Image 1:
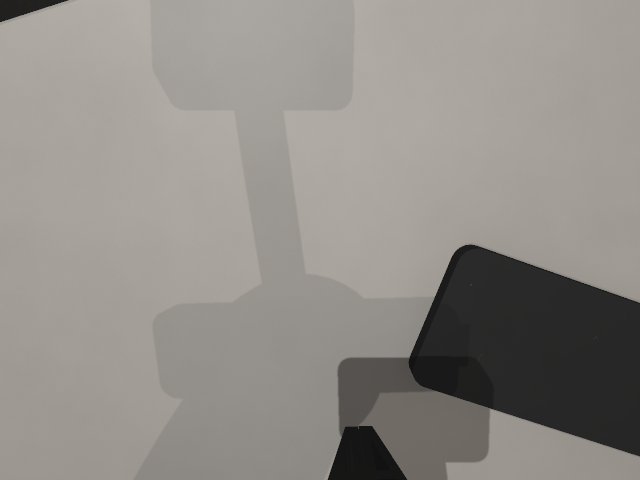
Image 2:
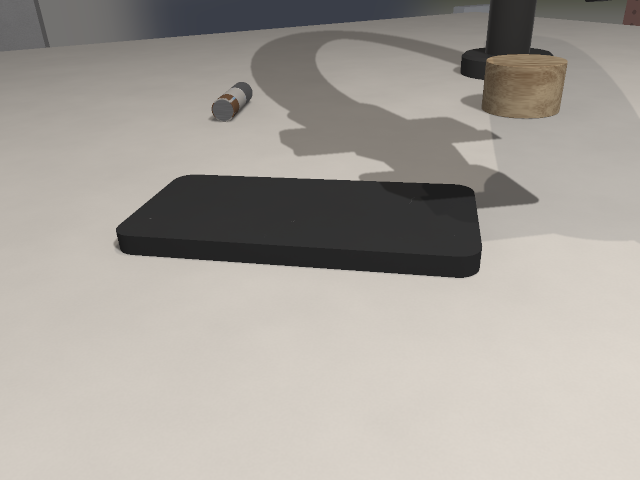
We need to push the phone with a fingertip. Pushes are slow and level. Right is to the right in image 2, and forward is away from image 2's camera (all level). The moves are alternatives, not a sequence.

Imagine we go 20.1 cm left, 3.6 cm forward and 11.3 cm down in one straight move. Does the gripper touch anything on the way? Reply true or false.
true

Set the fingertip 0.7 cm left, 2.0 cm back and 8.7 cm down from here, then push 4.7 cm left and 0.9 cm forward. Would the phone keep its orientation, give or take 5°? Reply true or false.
true

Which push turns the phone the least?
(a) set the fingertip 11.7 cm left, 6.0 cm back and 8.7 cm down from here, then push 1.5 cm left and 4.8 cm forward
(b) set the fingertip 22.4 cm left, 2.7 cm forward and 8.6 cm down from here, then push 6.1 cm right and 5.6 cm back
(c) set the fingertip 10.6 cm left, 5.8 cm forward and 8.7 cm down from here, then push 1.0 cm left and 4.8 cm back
(c)

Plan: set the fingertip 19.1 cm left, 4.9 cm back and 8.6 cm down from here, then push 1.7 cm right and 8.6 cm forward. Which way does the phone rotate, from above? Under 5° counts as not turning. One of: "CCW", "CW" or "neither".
CW

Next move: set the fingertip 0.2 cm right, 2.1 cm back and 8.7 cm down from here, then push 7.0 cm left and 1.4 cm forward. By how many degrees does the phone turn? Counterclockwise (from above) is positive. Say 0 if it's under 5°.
0

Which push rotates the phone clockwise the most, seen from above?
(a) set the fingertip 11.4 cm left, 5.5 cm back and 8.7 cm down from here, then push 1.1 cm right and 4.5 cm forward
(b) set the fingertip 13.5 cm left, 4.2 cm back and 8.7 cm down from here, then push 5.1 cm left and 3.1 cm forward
(b)

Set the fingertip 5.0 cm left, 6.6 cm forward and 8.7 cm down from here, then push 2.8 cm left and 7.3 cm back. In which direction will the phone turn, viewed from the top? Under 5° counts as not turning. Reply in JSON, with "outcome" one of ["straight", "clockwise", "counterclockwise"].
{"outcome": "clockwise"}

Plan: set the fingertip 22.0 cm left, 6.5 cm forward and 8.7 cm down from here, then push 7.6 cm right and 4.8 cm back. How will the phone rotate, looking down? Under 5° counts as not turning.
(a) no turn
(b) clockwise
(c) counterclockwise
a
